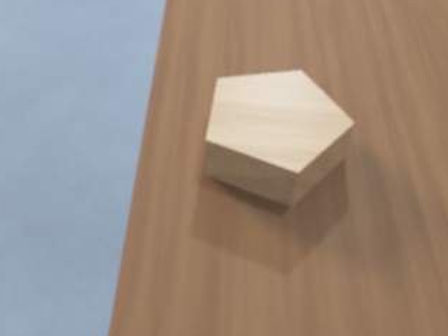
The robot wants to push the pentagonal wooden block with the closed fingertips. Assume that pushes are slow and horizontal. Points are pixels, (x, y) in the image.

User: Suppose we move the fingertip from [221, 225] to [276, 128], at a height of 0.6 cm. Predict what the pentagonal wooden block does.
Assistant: It slides along with almost no turn.

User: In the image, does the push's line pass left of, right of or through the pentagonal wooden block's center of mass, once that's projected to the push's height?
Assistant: Through it

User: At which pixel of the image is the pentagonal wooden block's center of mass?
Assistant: [272, 131]

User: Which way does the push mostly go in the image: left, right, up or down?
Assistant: up
